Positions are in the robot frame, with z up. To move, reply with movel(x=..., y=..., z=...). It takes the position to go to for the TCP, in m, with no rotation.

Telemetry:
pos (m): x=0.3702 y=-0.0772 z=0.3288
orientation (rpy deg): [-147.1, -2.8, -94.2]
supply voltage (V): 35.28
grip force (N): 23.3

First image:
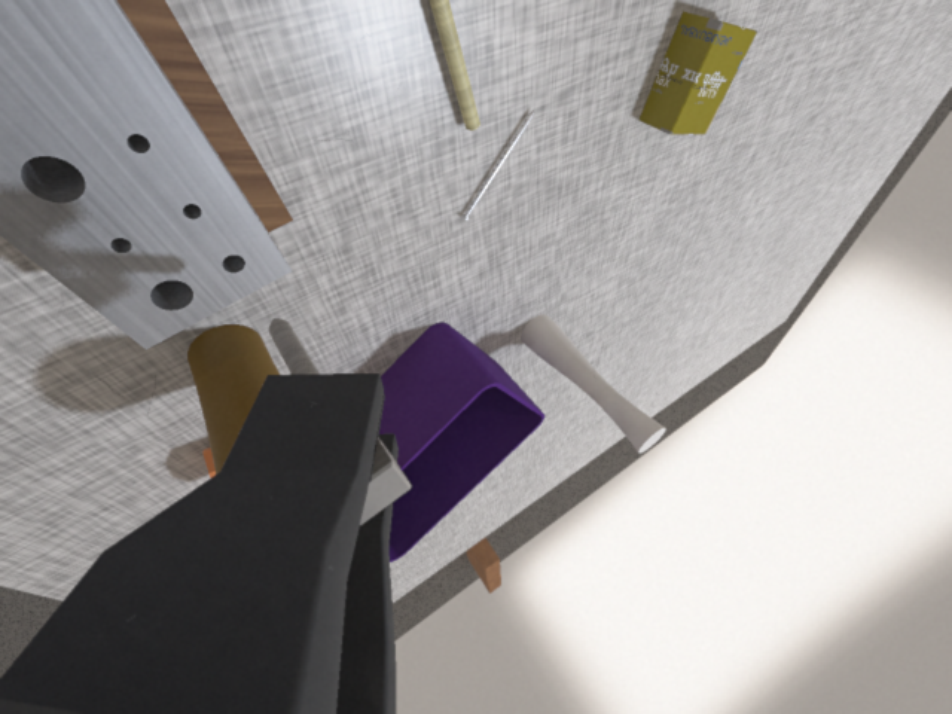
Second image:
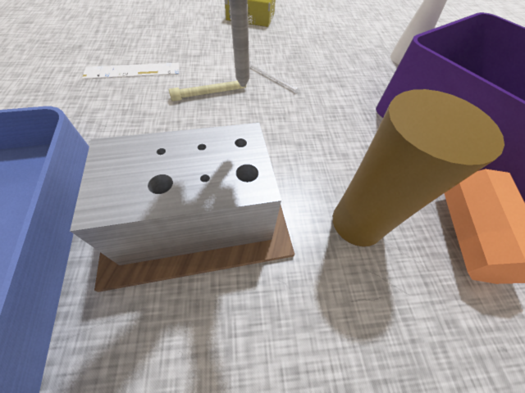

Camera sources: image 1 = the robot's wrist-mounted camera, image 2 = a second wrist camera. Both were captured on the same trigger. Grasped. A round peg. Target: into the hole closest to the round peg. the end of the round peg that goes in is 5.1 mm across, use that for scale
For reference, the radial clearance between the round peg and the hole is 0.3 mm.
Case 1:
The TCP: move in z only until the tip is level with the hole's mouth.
movel(x=0.3702, y=-0.0772, z=0.3021)
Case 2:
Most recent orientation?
[-147.1, -2.8, -94.2]
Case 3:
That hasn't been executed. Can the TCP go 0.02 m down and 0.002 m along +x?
movel(x=0.3722, y=-0.0772, z=0.3088)
